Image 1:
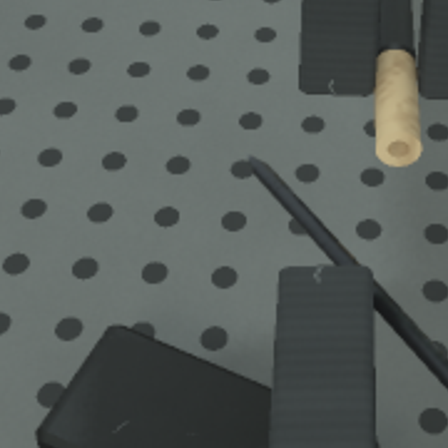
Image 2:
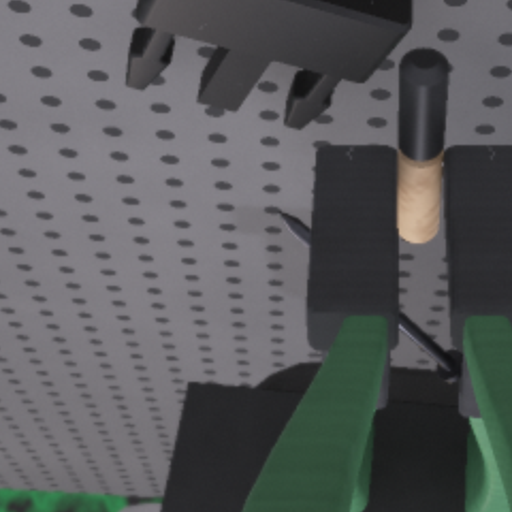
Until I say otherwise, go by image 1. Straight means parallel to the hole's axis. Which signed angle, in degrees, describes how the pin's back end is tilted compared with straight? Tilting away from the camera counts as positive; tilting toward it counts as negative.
-4°
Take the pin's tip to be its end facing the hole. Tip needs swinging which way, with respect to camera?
Toward the camera.
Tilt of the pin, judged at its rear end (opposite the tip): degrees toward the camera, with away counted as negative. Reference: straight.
4°
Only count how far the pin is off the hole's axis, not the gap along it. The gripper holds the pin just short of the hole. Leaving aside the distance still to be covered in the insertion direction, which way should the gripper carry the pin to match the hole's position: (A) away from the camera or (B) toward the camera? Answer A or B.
B
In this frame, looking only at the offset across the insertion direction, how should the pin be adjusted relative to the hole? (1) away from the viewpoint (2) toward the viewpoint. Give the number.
2
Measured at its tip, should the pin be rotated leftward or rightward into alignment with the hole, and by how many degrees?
Rightward, 33°
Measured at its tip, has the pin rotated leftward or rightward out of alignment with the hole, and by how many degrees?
Leftward, 33°
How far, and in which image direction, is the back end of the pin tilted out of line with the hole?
33° to the right
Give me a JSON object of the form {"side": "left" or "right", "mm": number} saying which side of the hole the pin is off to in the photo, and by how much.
{"side": "left", "mm": 17.3}
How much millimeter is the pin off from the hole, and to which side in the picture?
17.3 mm to the left
